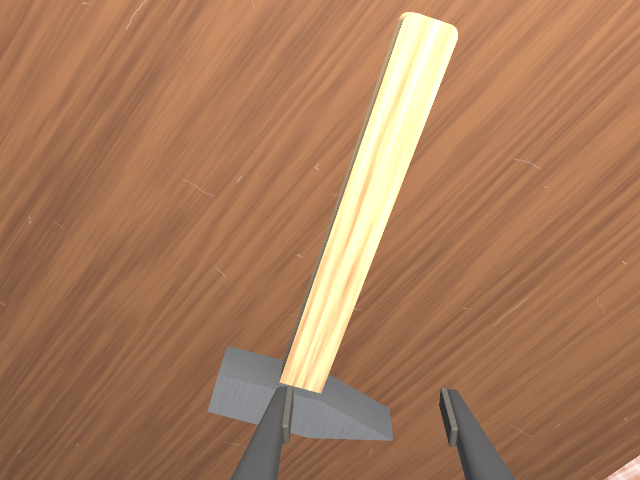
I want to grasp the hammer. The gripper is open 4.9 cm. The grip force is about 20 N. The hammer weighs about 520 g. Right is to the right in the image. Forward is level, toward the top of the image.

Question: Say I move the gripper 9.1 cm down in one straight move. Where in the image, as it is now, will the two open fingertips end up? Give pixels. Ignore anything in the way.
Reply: (307, 270) and (407, 271)

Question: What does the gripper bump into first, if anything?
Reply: Nothing
